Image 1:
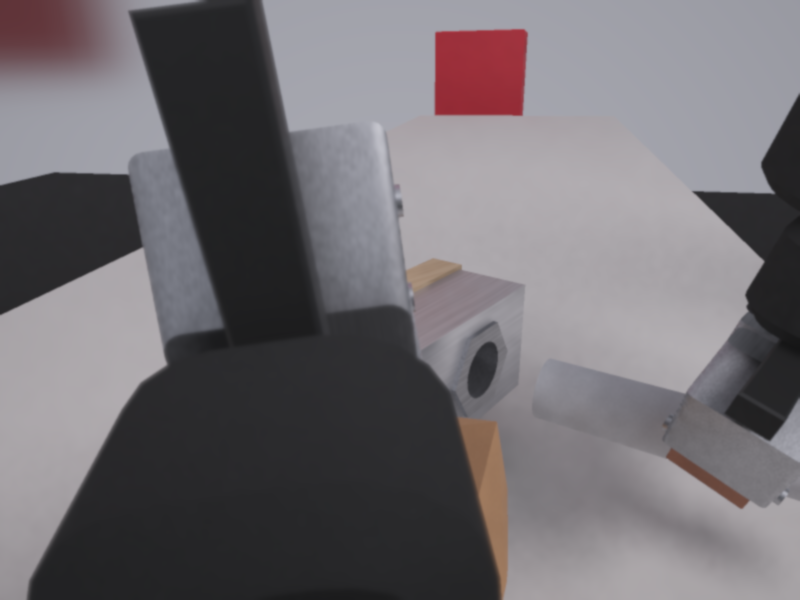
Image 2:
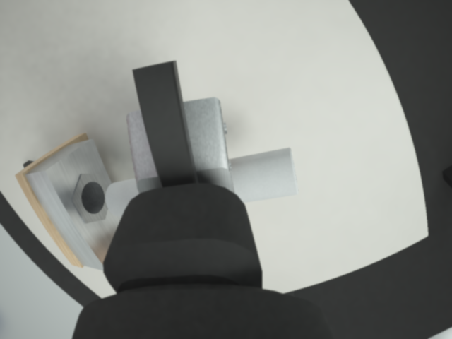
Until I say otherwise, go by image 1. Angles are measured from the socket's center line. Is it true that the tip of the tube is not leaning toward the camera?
No
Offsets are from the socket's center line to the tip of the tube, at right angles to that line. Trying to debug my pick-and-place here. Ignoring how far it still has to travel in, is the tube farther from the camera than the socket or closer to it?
Closer
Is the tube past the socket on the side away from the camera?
No
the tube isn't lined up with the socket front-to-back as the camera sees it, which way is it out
forward, toward the camera
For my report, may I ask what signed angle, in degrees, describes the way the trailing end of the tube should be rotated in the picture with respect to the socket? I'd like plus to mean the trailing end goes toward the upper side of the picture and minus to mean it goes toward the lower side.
-3°
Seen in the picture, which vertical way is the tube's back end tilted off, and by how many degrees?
Up, 3°
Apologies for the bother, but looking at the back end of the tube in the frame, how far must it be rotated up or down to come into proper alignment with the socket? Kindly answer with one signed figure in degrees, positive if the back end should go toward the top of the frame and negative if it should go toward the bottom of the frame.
-3°
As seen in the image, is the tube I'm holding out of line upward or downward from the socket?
upward
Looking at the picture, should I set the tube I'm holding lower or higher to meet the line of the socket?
lower
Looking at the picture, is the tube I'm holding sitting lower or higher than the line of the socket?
higher
